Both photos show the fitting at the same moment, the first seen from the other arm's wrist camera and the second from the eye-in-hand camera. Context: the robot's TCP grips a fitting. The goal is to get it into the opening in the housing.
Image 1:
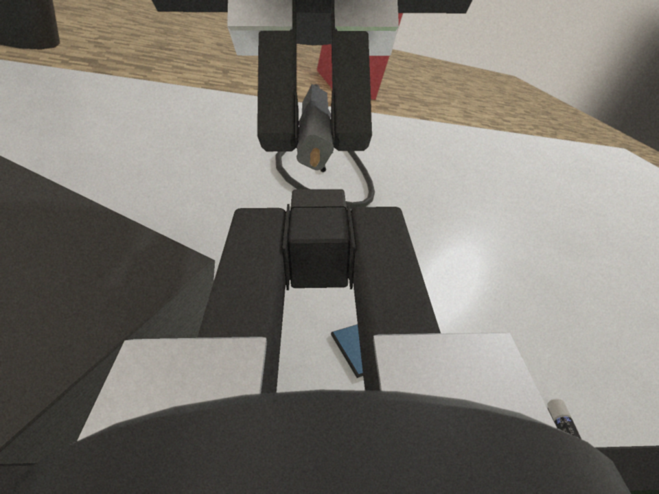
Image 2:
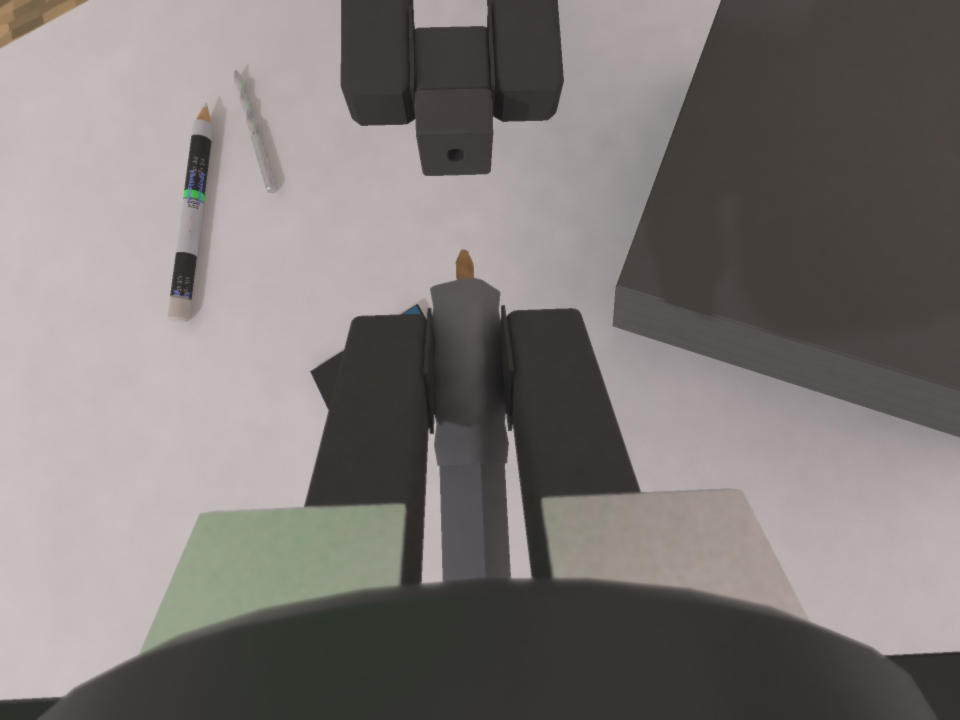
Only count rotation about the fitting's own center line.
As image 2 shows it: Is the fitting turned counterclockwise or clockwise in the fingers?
counterclockwise

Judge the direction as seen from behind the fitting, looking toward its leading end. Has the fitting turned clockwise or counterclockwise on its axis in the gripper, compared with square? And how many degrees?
counterclockwise, 28.7°

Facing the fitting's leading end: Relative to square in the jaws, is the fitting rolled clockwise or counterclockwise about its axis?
clockwise

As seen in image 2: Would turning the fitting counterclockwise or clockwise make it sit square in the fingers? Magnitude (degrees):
clockwise, 28.7°
